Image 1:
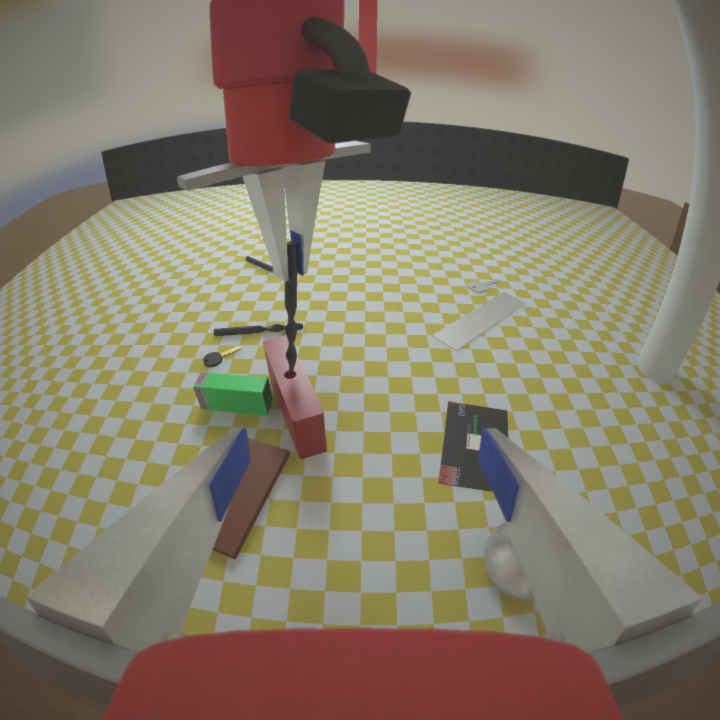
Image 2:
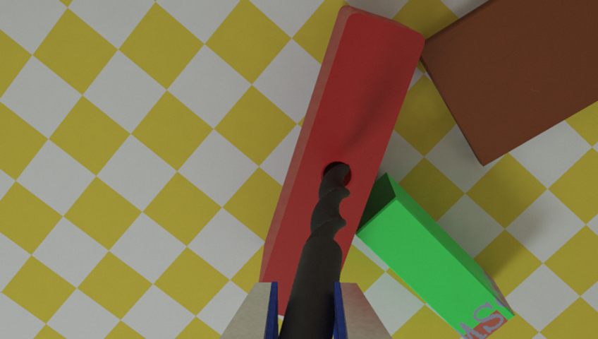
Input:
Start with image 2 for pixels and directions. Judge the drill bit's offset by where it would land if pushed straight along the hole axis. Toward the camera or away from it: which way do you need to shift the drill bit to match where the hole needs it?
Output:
Away
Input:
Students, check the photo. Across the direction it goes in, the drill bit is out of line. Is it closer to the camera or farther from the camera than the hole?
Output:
Closer
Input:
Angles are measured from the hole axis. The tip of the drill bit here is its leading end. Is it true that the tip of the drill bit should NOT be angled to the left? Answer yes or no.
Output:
no
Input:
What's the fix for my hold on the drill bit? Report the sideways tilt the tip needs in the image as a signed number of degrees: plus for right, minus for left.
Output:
-6.1°
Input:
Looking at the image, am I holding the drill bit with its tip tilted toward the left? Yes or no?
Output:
No
